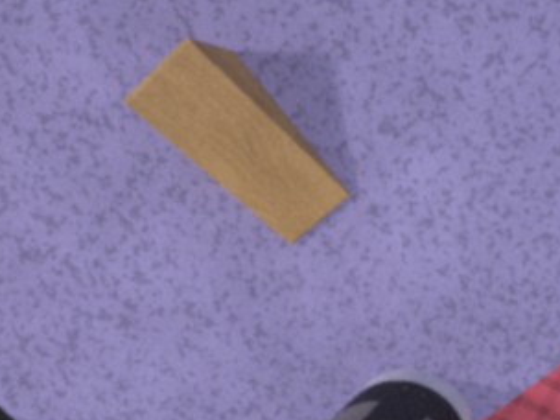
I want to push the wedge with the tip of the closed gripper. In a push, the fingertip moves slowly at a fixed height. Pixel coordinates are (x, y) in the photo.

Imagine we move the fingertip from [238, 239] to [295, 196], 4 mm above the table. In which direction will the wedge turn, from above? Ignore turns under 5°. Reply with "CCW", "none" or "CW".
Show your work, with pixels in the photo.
In the photo, it goes mostly right.
The center of mass is at [235, 130]. Projected to the push's height, it's at [243, 131].
The push's line passes below the center of mass.
Pushing right, below the center of mass, turns it counterclockwise.
Answer: CCW
